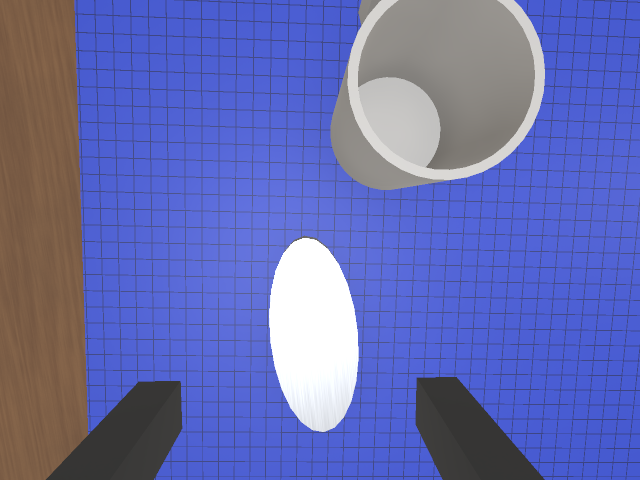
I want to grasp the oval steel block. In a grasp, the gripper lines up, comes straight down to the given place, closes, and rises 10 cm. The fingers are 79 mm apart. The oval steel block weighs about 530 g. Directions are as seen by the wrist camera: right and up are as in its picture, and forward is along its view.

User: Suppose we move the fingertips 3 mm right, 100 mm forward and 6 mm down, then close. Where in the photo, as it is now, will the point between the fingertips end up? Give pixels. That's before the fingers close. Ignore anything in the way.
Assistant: (313, 341)

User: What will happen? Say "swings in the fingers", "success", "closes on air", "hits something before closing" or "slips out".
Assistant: success

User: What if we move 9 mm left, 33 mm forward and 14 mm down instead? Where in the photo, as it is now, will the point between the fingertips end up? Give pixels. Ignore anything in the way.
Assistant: (282, 400)

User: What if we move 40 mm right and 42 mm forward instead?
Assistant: (394, 361)
